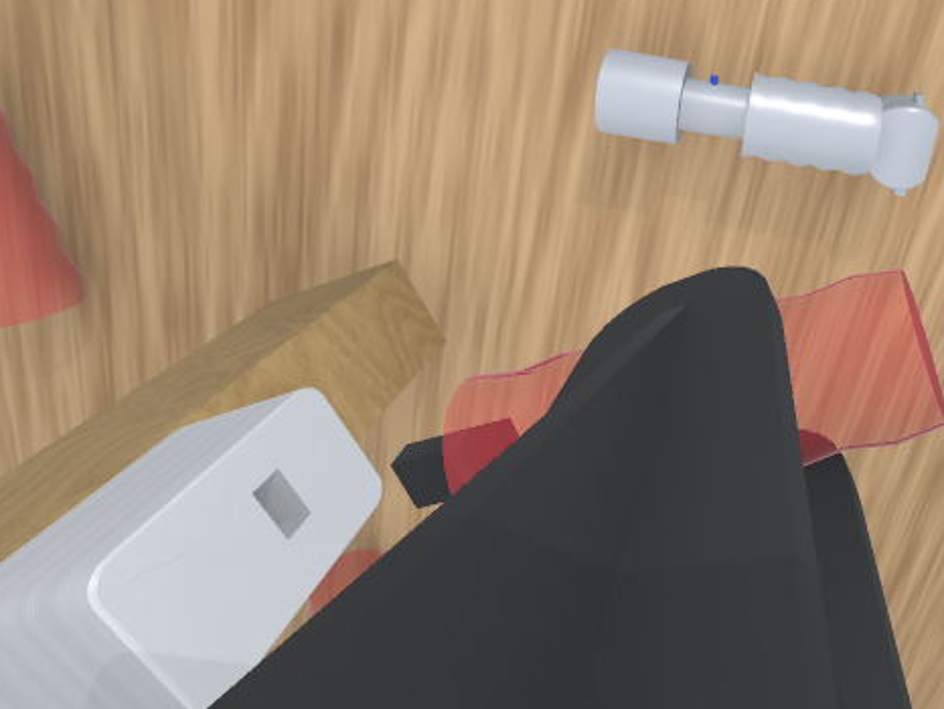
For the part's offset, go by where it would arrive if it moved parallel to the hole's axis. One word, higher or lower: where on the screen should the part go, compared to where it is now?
higher
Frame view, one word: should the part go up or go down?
up
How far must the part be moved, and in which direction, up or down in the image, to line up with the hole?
1.4 mm up
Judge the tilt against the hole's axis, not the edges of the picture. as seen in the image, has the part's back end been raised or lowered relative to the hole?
it's been lowered.
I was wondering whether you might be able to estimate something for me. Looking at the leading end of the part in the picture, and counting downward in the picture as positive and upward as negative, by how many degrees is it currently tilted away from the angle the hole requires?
-2°
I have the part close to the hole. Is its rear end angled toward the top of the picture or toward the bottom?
Bottom
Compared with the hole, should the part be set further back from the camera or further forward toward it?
Further back
